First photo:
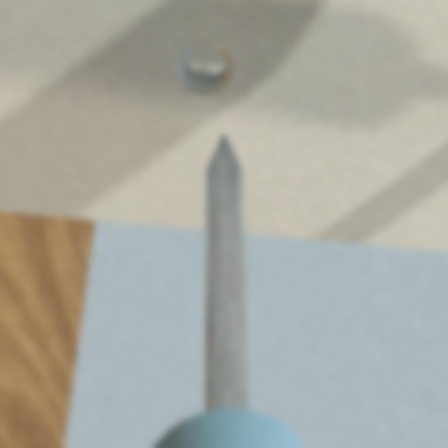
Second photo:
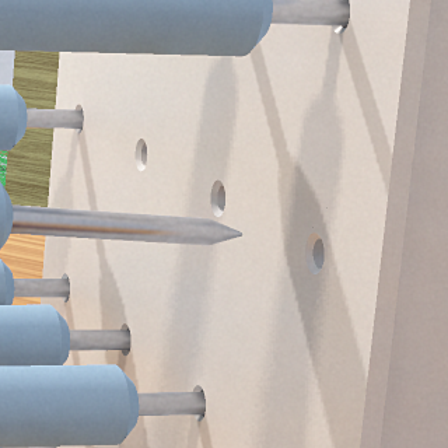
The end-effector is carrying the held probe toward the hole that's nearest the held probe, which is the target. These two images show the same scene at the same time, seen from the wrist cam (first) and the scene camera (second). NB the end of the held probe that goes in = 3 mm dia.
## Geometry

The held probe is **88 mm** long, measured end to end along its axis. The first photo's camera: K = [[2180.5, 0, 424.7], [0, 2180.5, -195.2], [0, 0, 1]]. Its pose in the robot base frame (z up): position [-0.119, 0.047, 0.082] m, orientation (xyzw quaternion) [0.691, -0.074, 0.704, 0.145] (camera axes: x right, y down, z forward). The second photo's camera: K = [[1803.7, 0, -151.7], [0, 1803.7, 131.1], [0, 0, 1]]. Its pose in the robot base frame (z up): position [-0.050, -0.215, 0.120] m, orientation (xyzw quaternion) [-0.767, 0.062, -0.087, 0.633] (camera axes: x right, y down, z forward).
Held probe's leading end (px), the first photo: (224, 136)
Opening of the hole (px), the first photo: (204, 69)
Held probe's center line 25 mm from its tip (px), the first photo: (226, 368)
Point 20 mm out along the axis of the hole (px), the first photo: (179, 182)
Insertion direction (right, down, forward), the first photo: [0.00, -0.30, 0.95]
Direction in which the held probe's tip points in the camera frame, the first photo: [-0.09, -0.51, 0.86]
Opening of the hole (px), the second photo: (314, 253)
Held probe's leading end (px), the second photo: (241, 234)
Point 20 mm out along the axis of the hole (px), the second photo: (149, 253)
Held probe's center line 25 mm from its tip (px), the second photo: (51, 221)
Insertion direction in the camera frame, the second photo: [0.98, 0.02, 0.21]
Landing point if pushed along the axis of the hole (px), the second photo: (321, 234)
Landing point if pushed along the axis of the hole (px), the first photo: (233, 84)
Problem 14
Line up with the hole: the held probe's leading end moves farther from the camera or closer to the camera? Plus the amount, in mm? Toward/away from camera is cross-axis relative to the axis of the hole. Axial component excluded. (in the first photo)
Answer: Closer, 1 mm
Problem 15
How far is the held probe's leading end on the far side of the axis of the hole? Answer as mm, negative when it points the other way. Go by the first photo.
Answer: 1
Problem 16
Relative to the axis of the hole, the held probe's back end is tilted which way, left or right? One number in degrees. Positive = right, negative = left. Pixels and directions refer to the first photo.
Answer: 7.5
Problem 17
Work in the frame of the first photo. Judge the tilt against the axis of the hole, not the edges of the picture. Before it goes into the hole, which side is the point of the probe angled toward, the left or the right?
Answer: It's angled toward the left.
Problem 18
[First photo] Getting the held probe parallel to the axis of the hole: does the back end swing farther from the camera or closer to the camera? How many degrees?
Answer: Closer, 11.9 deg
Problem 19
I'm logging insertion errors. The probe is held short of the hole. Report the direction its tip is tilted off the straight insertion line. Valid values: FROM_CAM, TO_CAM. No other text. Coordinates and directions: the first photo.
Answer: TO_CAM
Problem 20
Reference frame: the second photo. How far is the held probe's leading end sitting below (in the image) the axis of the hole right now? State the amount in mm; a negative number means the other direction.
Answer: -2
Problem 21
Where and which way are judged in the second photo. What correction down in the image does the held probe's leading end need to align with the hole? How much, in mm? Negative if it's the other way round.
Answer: 2
